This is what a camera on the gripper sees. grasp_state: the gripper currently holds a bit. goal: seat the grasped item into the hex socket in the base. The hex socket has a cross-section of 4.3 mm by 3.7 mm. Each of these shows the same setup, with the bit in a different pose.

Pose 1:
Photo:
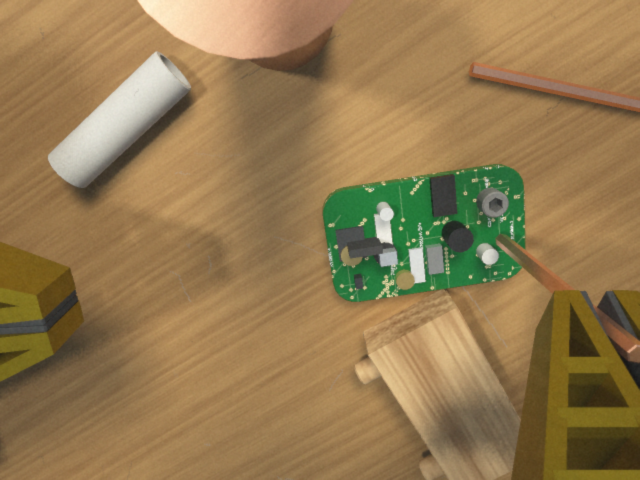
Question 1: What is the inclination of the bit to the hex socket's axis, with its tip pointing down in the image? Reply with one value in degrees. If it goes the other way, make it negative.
0
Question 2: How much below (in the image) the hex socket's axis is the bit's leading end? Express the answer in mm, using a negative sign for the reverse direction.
+10
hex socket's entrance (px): x=495, y=205
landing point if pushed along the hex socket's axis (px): x=500, y=239

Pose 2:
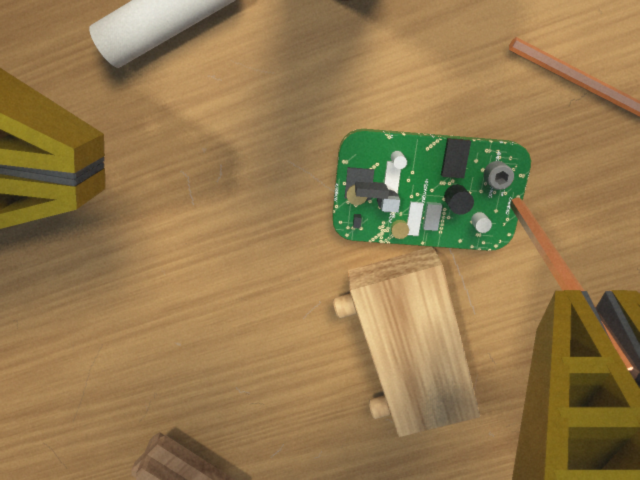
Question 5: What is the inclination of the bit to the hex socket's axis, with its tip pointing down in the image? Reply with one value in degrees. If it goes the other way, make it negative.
-10
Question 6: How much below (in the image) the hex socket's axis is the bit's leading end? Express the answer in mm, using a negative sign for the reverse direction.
+3
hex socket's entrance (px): x=501, y=178
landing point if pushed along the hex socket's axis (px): x=501, y=189

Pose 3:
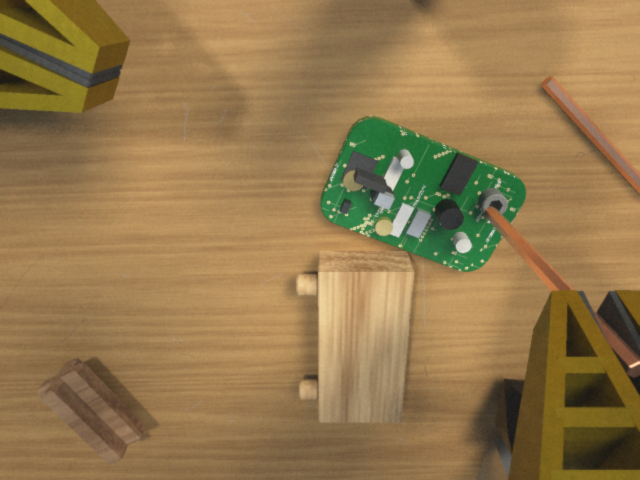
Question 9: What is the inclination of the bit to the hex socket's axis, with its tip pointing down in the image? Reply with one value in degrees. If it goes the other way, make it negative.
-3
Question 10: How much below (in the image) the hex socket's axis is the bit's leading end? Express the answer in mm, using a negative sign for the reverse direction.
-3
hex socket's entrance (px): x=495, y=206
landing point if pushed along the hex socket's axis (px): x=479, y=198

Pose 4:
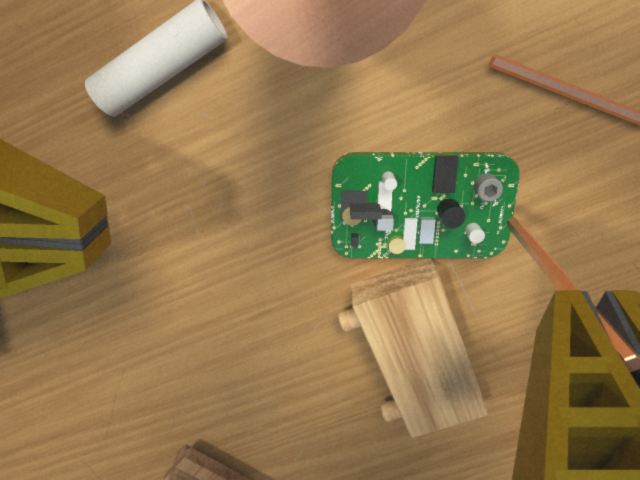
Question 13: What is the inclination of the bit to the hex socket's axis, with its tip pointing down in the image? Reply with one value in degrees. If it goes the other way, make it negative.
0
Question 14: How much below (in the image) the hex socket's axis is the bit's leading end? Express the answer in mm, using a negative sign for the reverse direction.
+4
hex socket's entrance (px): x=490, y=190
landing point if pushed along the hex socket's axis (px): x=496, y=203

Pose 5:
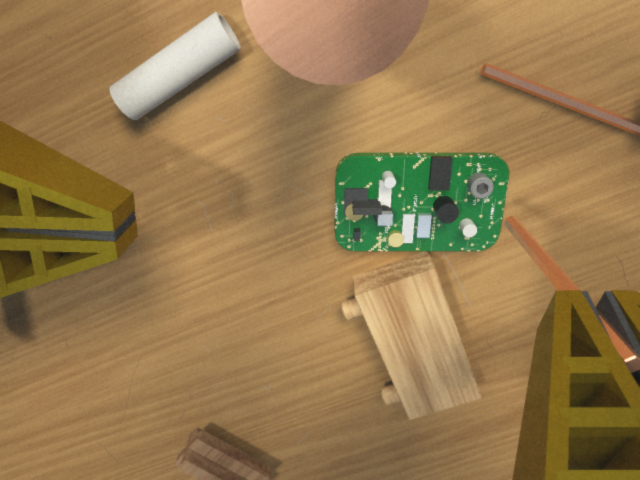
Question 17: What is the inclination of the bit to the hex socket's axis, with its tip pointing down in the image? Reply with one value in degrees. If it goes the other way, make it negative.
0
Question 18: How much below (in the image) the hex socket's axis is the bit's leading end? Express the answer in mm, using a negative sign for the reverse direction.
0
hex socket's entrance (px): x=482, y=188
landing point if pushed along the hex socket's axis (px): x=482, y=188
